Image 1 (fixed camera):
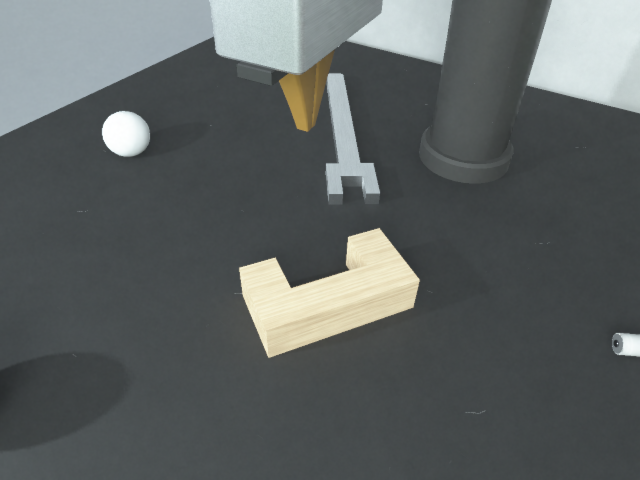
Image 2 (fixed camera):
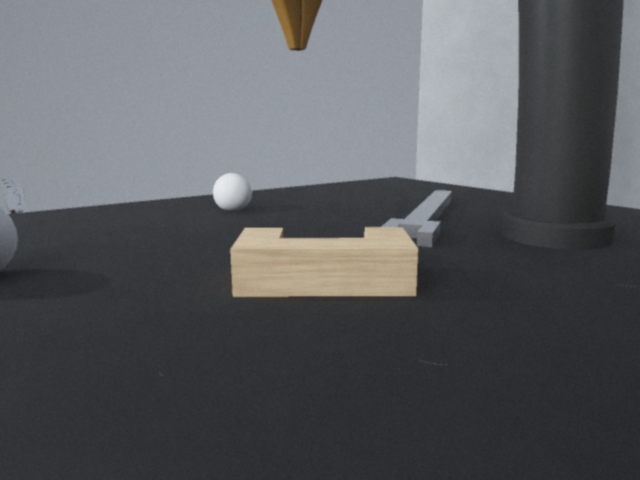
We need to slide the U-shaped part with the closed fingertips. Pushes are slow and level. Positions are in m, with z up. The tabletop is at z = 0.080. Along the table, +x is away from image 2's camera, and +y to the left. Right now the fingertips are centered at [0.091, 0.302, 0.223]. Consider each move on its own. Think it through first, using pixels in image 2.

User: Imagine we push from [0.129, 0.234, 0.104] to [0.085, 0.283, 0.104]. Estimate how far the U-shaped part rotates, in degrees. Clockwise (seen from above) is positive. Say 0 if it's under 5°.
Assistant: Center of mass: [324, 261]
Path: [395, 230] to [328, 245]
The line of the push goes through the center of mass.
The fingertip meets that side 48° from head-on, so it slides along it, and the force ends up left of the center of mass.
That turns it clockwise.
Answer: 9

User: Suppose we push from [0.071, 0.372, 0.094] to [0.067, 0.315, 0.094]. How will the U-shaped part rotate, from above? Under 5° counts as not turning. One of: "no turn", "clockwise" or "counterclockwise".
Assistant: Center of mass: [324, 261]
Path: [185, 269] to [278, 270]
Looking along the push, its line passes 0.017 m right of the center of mass.
Pushing on the right turns it counterclockwise.
Answer: counterclockwise

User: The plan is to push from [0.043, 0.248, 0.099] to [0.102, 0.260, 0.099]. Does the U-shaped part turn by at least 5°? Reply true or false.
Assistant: Center of mass: [324, 261]
Path: [394, 273] to [363, 247]
Looking along the push, its line passes 0.030 m right of the center of mass.
Pushing on the right turns it counterclockwise.
Answer: true

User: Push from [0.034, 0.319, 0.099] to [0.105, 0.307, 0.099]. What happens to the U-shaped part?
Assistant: Center of mass: [324, 261]
Path: [264, 279] to [293, 246]
Looking along the push, its line passes 0.024 m left of the center of mass.
Pushing on the left turns it clockwise.
Answer: It slides, and turns clockwise by about 40° (seen from above).

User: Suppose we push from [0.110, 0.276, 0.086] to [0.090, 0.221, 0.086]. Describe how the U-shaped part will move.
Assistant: Center of mass: [324, 261]
Path: [339, 261] to [423, 269]
Looking along the push, its line passes 0.030 m left of the center of mass.
Pushing on the left turns it clockwise.
Answer: It slides, and turns clockwise by about 35° (seen from above).
